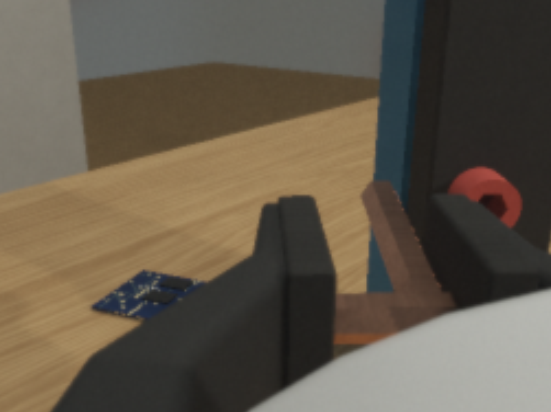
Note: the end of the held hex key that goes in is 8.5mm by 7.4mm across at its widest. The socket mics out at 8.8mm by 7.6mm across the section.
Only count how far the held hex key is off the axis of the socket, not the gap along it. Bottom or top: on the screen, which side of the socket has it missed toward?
top

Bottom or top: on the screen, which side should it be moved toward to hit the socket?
bottom

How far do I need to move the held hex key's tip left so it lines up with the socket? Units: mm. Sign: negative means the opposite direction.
-28

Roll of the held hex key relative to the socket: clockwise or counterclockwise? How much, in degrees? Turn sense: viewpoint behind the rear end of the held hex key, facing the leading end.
0°

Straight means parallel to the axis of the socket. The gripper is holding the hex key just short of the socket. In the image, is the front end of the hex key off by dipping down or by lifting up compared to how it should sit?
up
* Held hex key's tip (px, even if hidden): (378,194)
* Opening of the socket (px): (490,209)
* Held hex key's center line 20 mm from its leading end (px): (395,234)
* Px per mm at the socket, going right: 4.1
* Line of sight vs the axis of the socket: 27°
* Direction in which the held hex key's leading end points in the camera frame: [-0.01, -0.50, 0.87]
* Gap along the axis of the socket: 5 mm
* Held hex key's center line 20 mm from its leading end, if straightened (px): (395,224)
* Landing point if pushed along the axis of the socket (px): (374,188)
